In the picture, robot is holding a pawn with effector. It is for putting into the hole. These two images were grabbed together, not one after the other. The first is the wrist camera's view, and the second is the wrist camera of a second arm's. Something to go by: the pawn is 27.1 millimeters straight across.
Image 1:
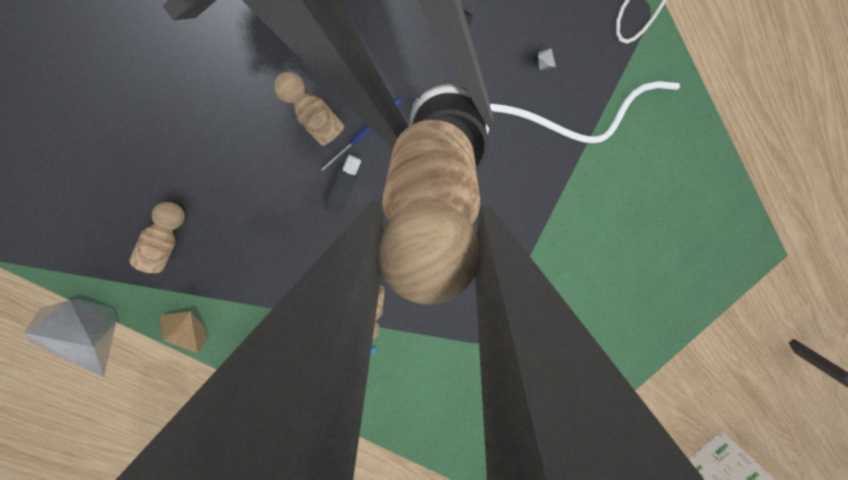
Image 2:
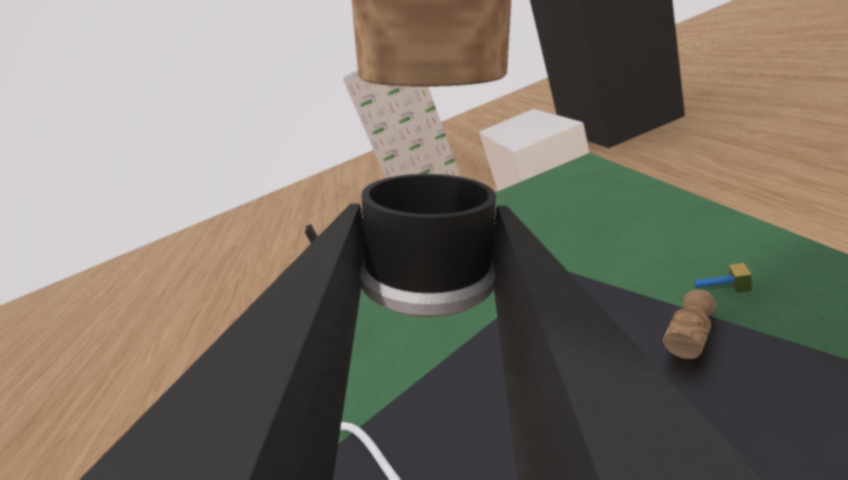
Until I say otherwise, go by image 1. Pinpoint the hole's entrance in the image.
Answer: [449, 147]
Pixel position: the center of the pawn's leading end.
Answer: [432, 159]
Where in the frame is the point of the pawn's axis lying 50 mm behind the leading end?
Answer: [429, 247]
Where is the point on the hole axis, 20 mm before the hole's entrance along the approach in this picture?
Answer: [449, 173]
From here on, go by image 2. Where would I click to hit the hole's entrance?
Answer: [428, 192]
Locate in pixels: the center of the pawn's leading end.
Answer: [432, 75]
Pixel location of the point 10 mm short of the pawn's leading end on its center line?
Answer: [431, 14]
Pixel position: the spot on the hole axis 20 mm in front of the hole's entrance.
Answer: [429, 101]
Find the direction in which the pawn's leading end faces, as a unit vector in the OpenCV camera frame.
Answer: [0.01, 0.88, 0.47]
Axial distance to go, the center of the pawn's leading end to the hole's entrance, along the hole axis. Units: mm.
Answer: 26.0 mm
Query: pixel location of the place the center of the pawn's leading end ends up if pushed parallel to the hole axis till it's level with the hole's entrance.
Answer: [430, 208]
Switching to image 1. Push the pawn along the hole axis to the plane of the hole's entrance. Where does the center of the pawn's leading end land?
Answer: [434, 126]
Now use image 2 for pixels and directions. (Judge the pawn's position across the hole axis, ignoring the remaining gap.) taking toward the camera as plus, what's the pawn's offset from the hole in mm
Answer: +10.5 mm
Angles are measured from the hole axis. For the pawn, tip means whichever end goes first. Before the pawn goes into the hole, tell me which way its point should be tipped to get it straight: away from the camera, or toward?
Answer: Toward
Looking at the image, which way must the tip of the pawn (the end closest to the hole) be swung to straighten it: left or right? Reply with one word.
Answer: left
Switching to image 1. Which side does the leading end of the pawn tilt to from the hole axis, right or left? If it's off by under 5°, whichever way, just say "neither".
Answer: neither
